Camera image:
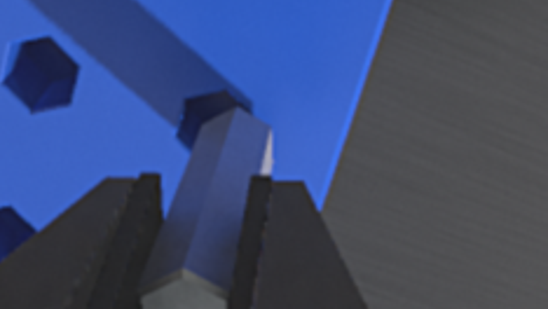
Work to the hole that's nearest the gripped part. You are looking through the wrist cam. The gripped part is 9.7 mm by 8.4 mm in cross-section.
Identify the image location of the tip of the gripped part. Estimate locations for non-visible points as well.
[238, 142]
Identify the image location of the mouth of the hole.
[215, 128]
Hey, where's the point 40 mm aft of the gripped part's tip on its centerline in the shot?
[190, 299]
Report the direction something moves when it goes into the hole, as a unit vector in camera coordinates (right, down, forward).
[-0.01, -0.22, 0.97]
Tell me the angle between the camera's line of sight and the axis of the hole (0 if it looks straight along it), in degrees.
22°
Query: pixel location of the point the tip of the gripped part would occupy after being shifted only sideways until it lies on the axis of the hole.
[213, 134]
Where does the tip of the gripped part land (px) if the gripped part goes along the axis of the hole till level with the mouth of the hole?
[239, 137]
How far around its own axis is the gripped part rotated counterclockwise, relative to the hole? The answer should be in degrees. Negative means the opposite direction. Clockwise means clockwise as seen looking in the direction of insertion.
17
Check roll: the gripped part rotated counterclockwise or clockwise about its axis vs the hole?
Counterclockwise
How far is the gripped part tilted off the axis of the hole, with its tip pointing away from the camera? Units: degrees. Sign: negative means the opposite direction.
1
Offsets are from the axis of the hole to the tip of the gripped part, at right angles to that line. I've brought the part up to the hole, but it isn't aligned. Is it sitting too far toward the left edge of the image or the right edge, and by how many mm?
The right edge, 3.1 mm
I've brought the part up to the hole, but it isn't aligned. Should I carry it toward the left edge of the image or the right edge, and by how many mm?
The left edge, 3.1 mm
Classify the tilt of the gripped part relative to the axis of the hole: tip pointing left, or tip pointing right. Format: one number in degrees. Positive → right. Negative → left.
2
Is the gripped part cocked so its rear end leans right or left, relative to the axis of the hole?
Left
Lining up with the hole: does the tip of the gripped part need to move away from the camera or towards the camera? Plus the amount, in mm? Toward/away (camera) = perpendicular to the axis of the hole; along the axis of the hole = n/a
Towards, 0.3 mm
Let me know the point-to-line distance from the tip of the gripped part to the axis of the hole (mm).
3.2 mm
